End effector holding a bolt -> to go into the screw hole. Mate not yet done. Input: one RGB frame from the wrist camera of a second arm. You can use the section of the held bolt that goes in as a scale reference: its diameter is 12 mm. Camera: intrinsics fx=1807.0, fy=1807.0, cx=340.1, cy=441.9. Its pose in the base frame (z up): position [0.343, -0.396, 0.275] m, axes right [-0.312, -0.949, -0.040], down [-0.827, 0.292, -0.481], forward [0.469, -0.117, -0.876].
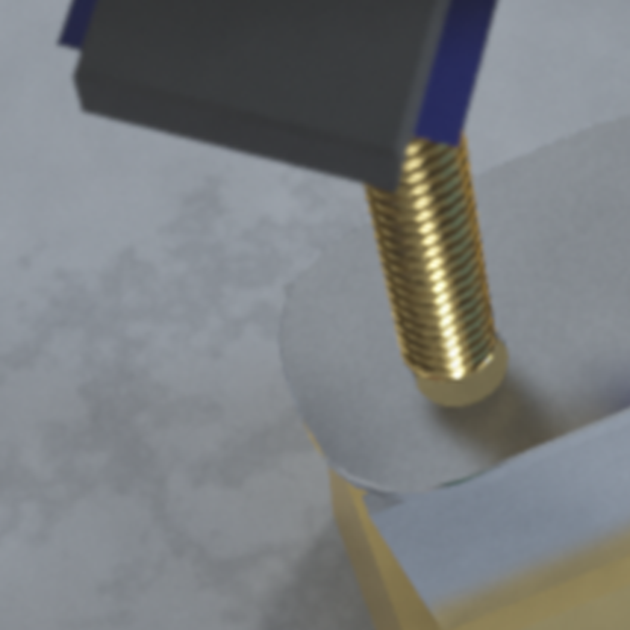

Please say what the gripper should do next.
Swing the bolt's back end 8.3° to the left and 9.9° toward the viewer, pivoting on its tip. Move the bolt 1 mm away from the viewer. Then push it straight in.

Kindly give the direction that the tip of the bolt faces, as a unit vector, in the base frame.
[-0.17, -0.08, -0.98]

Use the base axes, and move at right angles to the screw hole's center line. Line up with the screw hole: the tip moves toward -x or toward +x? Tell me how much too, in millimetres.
+x, 1 mm

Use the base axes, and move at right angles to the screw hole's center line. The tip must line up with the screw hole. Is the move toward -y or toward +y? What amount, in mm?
0 mm

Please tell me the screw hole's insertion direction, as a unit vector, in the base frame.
[0.00, -0.22, -0.97]

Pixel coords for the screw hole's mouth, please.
(459,361)

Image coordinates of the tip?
(448,345)

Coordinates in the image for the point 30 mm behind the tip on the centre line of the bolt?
(415,167)

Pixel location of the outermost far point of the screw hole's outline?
(441,321)

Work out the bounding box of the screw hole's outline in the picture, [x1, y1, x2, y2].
[410, 317, 508, 406]

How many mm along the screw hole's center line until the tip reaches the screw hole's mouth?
6 mm

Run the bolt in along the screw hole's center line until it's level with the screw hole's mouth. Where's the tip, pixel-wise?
(458,369)
